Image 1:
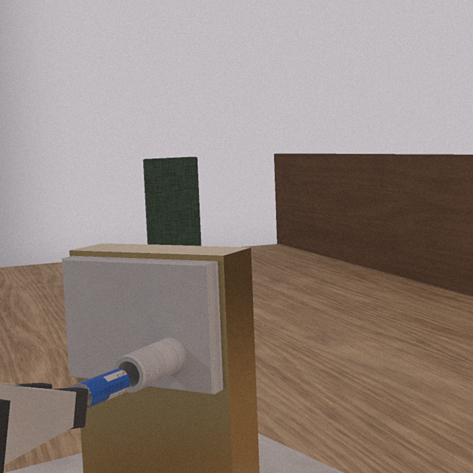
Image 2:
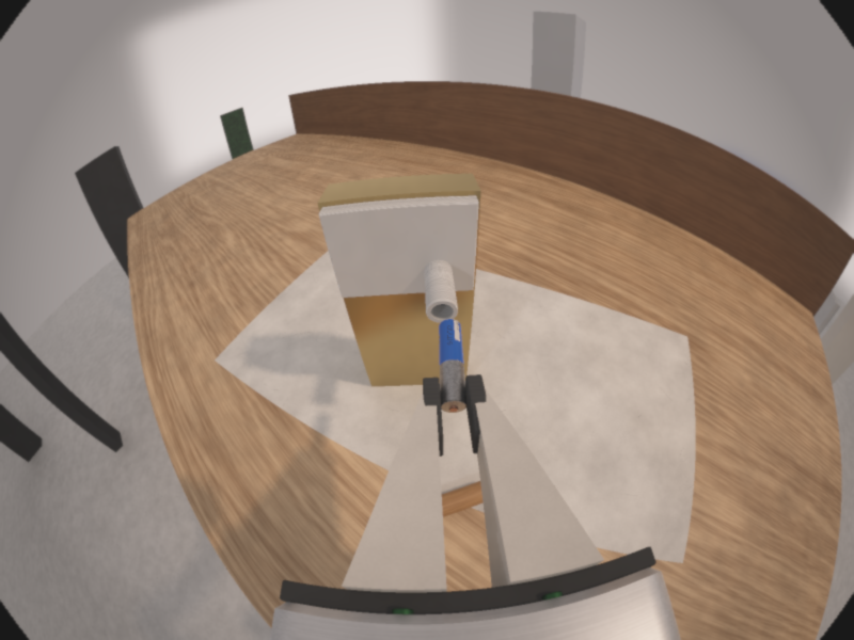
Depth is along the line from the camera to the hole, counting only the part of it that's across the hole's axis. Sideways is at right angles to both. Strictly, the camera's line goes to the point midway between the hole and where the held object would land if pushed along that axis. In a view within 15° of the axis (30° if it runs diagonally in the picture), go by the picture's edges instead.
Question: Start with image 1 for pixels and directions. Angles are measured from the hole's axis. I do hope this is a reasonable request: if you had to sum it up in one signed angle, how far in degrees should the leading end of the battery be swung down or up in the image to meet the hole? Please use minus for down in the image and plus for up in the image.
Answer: +2°

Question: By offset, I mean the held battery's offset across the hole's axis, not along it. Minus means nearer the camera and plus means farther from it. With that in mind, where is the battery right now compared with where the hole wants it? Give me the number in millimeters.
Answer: -2.8 mm

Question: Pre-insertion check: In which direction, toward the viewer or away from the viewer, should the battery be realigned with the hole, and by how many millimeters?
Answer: Away from the viewer, 2.8 mm

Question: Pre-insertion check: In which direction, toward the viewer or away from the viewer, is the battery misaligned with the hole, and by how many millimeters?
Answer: Toward the viewer, 2.8 mm

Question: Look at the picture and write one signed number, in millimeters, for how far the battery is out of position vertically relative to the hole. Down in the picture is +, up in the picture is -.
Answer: +1.1 mm

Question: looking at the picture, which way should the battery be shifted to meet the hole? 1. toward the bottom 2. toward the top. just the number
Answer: 2
